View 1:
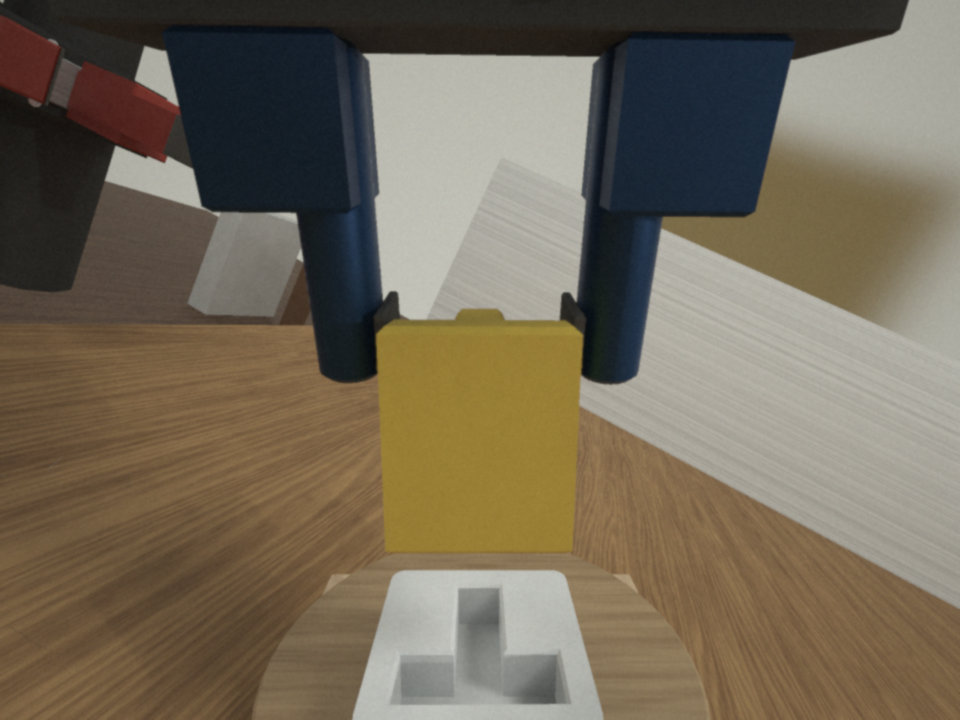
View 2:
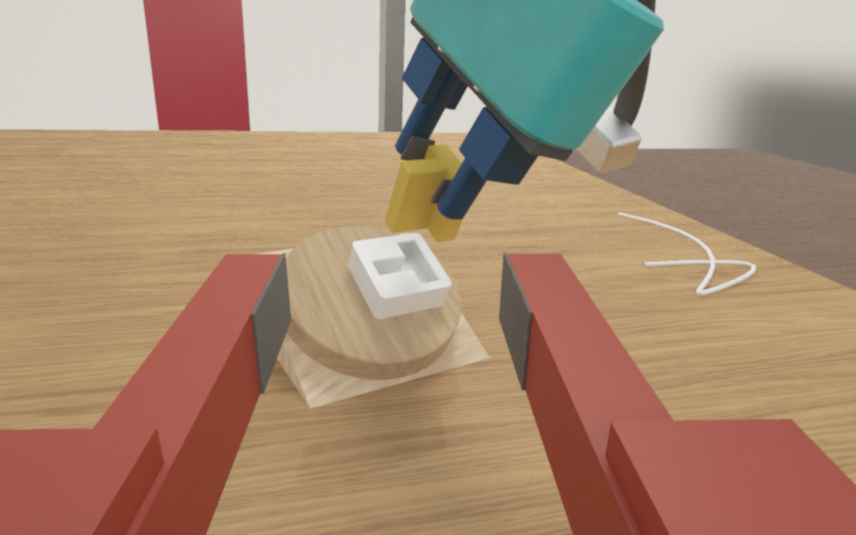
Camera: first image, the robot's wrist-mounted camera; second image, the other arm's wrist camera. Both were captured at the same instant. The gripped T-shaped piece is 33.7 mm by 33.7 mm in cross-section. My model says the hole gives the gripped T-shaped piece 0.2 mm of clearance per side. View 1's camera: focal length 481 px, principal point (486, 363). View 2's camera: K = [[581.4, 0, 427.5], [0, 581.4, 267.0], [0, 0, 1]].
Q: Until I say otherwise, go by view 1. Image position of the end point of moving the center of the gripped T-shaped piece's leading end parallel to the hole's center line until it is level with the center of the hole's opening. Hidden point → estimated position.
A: (478, 634)

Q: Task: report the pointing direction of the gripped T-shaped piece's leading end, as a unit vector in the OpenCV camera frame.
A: [-0.01, 0.98, 0.21]

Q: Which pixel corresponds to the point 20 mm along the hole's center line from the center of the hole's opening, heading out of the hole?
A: (479, 555)

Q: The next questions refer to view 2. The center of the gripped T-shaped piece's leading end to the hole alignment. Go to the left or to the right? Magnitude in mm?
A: 0.1 mm right

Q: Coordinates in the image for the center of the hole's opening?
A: (402, 263)

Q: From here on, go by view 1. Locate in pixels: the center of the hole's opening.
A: (478, 634)

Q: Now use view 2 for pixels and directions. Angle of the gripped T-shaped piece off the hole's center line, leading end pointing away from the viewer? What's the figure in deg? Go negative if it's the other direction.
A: 0

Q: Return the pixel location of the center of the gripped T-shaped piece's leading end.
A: (414, 224)

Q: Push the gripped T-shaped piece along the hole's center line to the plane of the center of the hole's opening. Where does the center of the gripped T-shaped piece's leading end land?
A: (401, 263)

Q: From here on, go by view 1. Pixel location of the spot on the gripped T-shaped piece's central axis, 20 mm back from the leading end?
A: (479, 421)

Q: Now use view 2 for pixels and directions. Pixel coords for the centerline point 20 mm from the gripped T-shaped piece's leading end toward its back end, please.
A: (424, 196)

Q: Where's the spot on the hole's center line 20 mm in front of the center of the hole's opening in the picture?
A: (410, 238)

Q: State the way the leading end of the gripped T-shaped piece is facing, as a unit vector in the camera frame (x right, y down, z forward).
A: [-0.27, 0.70, 0.67]

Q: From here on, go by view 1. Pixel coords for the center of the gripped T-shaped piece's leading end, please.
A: (479, 510)

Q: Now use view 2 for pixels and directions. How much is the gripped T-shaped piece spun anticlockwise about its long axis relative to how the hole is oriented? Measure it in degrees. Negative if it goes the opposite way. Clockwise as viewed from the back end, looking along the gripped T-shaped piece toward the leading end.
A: 0
